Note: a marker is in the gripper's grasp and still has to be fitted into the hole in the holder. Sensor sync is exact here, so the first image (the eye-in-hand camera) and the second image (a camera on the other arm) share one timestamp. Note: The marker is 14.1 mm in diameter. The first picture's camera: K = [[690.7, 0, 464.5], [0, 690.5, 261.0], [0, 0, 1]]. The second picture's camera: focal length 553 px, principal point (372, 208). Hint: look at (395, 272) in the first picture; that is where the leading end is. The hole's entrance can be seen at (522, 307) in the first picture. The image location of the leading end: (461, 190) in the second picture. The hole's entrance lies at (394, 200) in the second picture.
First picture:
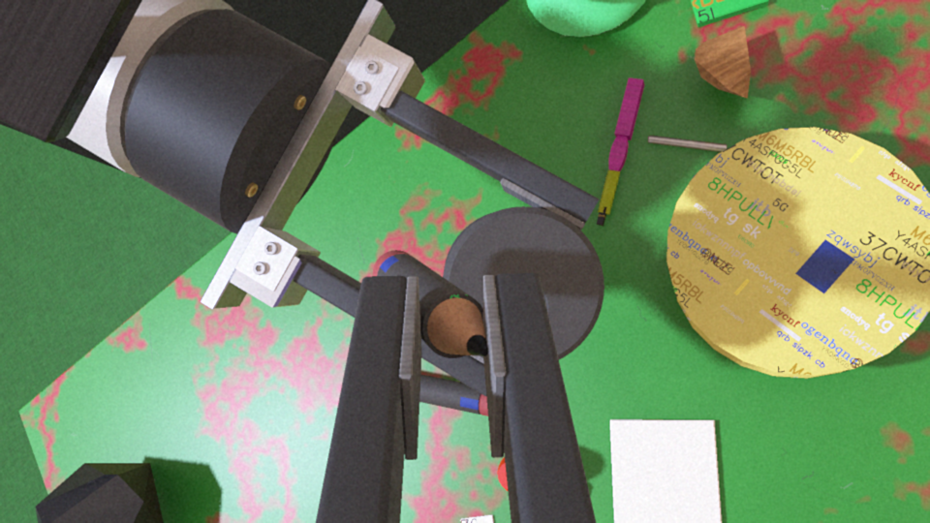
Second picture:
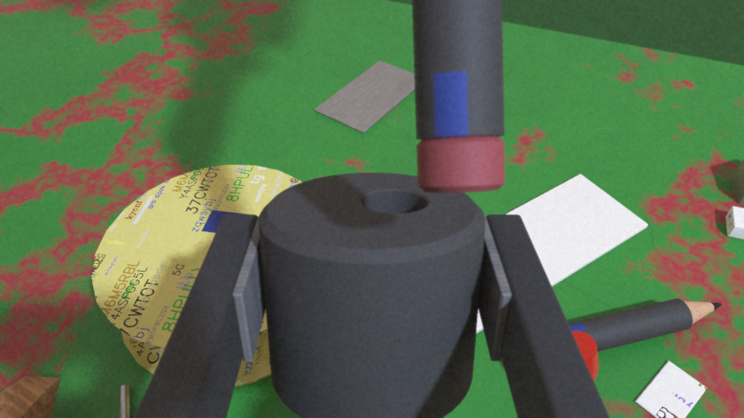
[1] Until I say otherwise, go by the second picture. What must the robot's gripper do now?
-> Swing the marker's rear end 4° right and 16° towards the camera, pivoting on its leading end. Shift the marker 12.9 mm left and 40.0 mm away from the camera. Then guide it straight in.
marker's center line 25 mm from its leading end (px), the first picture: (413, 288)
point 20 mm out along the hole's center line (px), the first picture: (529, 314)
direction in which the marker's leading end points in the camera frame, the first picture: [-0.29, -0.15, 0.95]
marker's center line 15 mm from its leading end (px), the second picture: (458, 97)
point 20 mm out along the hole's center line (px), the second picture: (395, 119)
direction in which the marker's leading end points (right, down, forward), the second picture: [0.04, 1.00, 0.09]
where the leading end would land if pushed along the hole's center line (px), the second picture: (455, 283)
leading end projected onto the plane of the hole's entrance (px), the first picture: (399, 269)
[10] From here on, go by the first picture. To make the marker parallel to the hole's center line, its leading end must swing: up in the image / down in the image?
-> down
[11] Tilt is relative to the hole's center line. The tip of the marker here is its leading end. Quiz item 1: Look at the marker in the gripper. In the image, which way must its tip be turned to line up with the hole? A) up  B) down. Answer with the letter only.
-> B
